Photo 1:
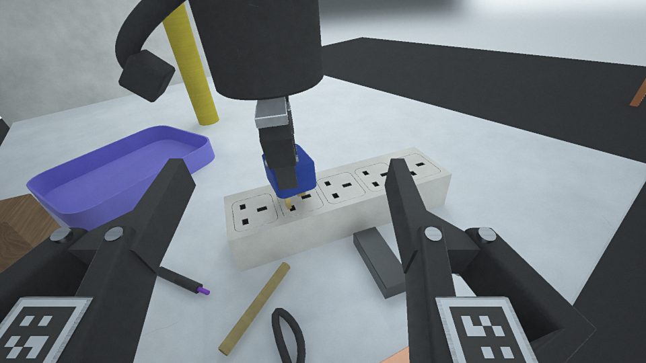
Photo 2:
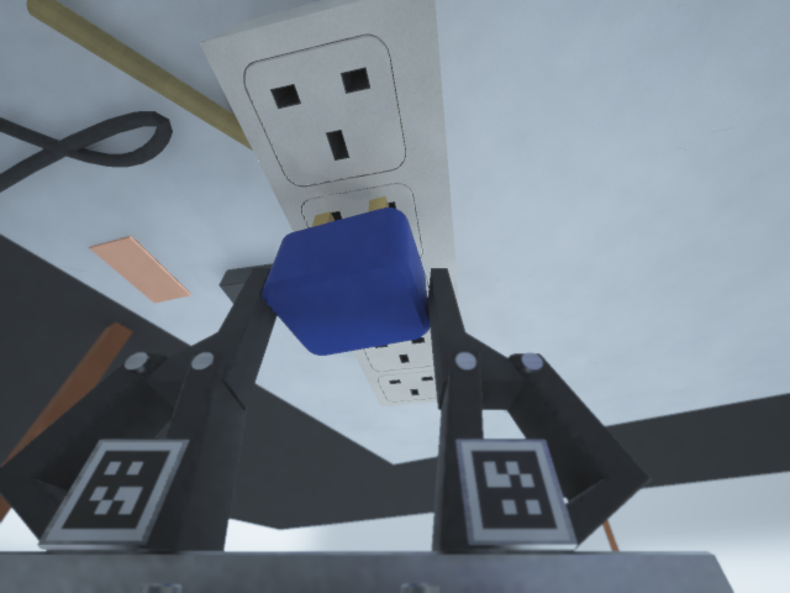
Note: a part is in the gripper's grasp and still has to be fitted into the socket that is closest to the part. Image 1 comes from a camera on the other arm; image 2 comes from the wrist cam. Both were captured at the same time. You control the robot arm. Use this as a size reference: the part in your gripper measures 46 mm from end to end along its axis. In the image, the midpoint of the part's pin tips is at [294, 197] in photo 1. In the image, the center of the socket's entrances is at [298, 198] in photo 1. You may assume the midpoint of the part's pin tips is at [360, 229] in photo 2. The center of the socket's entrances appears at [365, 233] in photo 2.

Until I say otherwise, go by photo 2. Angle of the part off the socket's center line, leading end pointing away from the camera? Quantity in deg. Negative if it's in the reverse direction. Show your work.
If it were straight, the part would be seen about 35° from end-on
It's seen about 35° from end-on
Its back end leans 35 - 35 = 0°
So: 0
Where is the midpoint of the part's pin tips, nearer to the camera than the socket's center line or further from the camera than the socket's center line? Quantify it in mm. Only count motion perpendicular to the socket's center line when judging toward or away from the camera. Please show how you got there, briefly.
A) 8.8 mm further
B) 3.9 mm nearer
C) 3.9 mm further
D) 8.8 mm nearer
Photo 2: leading end at [360, 229], socket at [365, 233]
Photo 1: leading end at [294, 197], socket at [298, 198]
Let g be the gap along the axis, d the offset away from photo 2's camera, and s the offset to the right in photo 2
s ≈ -2.0 mm
In photo 2 it looks -1.2 mm out along the axis: 0.59 g + 0.81 d + 0.01 s = -1.2
In photo 1 it looks 1.9 mm out along the axis: 0.78 g - 0.12 d + 0.62 s = 1.9
Solving: g = 3.4 mm, d = -3.9 mm
So: B
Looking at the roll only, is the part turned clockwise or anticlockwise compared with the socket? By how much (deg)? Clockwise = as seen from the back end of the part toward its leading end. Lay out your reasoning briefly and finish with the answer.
Across its leading end, its midline runs from [328, 238] to [394, 221]
Matched to the socket, that would run from [326, 235] to [395, 224]
So it's rolled about 6° anticlockwise
So: anticlockwise, 6 deg
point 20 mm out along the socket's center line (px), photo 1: [296, 182]
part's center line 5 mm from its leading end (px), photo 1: [293, 193]
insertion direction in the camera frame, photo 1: [0.08, 0.80, 0.59]
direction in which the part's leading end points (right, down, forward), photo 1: [0.08, 0.80, 0.59]
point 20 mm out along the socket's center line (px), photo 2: [361, 265]
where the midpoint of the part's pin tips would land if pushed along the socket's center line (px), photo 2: [361, 224]
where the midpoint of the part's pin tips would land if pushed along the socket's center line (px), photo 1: [294, 200]
